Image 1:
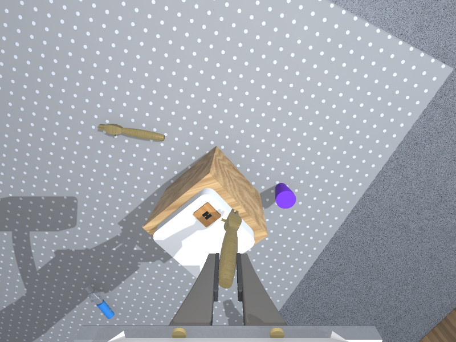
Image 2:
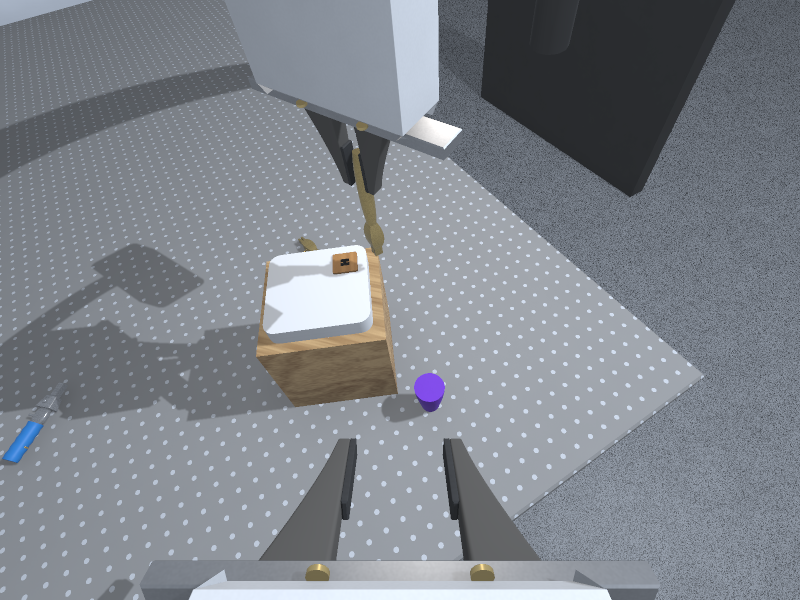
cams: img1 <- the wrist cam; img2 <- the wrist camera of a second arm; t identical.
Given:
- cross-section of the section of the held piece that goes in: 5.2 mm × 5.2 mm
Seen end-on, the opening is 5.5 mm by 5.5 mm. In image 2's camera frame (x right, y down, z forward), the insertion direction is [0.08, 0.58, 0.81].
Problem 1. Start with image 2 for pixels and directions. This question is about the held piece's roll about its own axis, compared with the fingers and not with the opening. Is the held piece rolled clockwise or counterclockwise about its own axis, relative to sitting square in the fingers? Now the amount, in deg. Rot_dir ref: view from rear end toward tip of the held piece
Hard to tell from this view: somewhere between 37° clockwise and 0°. A closer look or another angle would help.

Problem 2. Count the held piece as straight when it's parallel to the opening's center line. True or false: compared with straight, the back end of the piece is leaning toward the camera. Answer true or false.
false

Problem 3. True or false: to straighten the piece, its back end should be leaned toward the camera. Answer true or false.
true

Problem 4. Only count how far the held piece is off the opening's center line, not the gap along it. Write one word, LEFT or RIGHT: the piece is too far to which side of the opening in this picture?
RIGHT

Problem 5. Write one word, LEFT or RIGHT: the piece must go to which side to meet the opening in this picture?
LEFT

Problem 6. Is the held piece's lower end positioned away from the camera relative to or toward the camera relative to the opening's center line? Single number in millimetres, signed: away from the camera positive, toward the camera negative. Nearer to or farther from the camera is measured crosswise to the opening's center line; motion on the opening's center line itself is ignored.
-9

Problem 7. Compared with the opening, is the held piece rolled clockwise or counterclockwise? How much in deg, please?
Can't tell exactly from this view: probably between 8° counterclockwise and 45° counterclockwise. I'd look again from closer, or from another side.
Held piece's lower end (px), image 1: [234, 212]
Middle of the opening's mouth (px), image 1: [206, 215]
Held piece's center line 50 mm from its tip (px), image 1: [228, 256]
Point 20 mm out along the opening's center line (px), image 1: [203, 230]
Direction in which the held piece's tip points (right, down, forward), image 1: [0.08, -0.31, 0.95]
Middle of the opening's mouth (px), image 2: [344, 262]
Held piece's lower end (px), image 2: [377, 252]
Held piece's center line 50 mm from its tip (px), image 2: [364, 185]
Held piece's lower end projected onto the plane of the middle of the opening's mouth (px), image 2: [379, 264]
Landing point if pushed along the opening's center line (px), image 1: [234, 204]

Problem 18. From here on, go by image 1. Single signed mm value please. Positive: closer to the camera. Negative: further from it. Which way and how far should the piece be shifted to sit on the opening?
-12

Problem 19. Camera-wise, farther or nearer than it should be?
Nearer
